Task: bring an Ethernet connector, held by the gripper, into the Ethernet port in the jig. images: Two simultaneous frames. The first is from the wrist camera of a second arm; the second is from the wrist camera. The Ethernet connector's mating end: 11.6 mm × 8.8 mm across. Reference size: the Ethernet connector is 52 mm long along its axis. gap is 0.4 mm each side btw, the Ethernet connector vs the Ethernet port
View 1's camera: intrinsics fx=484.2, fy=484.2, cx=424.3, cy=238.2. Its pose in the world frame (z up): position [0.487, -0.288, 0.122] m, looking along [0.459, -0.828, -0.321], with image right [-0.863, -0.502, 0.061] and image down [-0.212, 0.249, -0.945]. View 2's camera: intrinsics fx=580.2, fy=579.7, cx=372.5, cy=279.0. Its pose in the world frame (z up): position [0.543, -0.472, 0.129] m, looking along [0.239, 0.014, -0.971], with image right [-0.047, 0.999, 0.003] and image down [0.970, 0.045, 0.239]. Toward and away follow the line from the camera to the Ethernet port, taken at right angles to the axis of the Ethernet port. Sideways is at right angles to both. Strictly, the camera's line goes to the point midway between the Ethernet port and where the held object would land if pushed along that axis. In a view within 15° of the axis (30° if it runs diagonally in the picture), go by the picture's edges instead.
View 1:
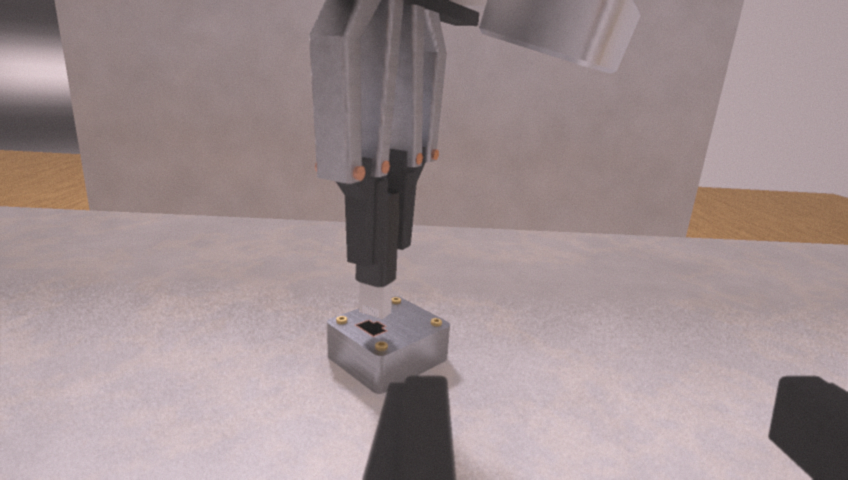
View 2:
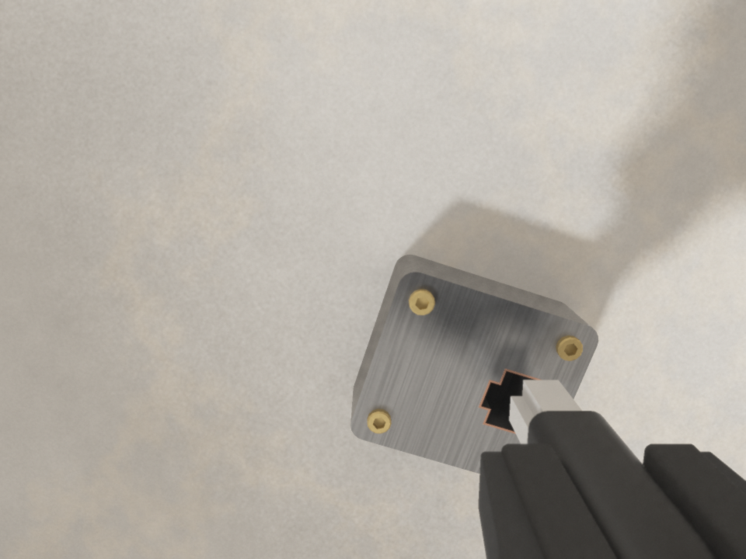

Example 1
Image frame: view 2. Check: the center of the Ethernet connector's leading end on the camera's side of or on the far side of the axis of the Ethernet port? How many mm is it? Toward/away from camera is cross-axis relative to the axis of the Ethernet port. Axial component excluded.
2 mm to the camera's side

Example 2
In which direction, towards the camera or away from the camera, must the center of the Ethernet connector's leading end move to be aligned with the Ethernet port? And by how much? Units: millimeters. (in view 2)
2 mm away

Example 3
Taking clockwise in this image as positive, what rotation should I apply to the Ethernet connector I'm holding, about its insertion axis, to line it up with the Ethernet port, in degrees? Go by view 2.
+18°

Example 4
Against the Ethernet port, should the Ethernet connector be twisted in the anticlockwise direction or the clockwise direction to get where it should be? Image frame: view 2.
clockwise
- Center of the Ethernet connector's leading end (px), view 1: (375, 312)
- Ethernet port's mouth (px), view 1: (371, 328)
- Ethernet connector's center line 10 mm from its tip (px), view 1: (375, 290)
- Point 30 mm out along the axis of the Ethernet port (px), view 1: (372, 263)
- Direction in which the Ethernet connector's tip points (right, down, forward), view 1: [-0.06, 0.94, 0.32]
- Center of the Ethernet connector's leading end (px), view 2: (538, 407)
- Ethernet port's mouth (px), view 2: (512, 402)
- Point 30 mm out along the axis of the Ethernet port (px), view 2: (556, 486)
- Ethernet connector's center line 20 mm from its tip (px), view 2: (574, 465)
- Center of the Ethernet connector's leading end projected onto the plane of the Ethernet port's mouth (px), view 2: (525, 386)
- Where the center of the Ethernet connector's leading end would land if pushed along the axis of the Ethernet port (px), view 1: (374, 332)
